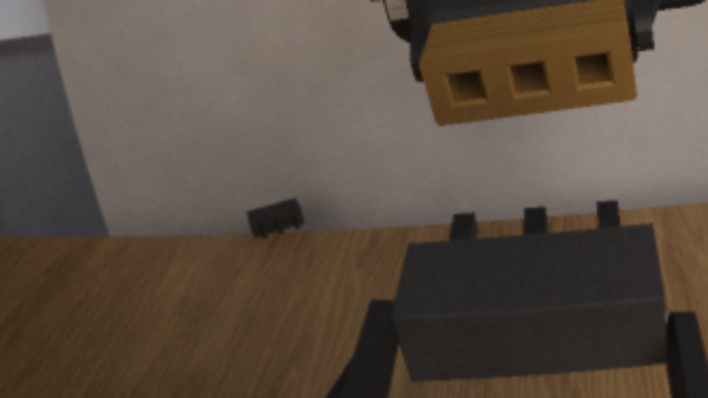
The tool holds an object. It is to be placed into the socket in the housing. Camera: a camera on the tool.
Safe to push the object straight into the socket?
No. Swing the object's back end 4 degrees away from the camera, pivoting on its leading end. Roll it 3 degrees counterclockwise, as seen from its back end. Shift the object 2.7 mm left and 11.7 mm toward the camera. Then guide it straight in.
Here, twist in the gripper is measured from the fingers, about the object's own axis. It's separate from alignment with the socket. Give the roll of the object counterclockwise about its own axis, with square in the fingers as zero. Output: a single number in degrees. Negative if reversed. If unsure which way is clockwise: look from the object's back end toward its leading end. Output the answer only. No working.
+9
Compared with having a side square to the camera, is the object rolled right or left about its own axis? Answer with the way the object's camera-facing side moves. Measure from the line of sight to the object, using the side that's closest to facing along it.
left
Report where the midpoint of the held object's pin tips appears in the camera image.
[536, 215]
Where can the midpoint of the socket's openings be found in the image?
[528, 80]
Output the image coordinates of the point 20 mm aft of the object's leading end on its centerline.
[533, 294]
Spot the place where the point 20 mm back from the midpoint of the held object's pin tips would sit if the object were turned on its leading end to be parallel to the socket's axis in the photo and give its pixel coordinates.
[532, 301]
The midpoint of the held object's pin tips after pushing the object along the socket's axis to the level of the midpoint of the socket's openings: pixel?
[539, 133]
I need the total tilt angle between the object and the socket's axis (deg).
4
